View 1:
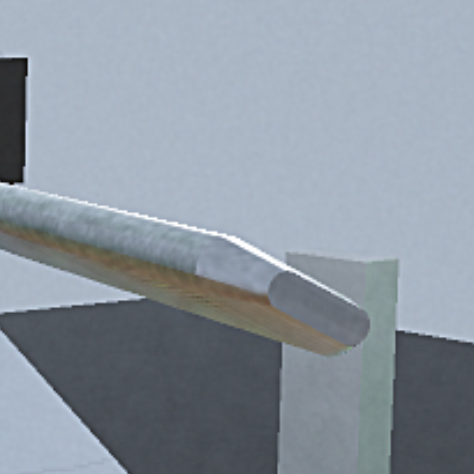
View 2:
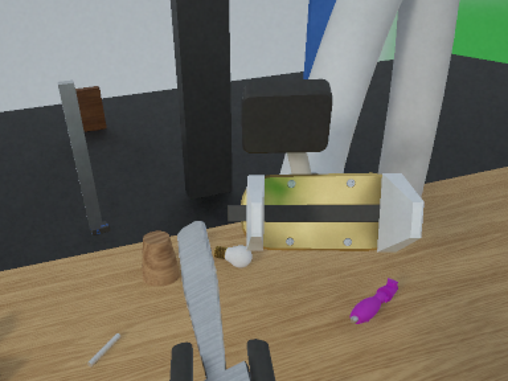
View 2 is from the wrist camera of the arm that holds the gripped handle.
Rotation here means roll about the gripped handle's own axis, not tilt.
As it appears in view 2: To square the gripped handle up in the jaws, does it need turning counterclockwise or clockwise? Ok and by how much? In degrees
Clockwise, 27°
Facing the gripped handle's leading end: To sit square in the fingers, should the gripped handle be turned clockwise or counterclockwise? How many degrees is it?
Counterclockwise, 27°
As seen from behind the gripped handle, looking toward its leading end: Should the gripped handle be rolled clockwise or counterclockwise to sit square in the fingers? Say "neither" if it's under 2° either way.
Clockwise
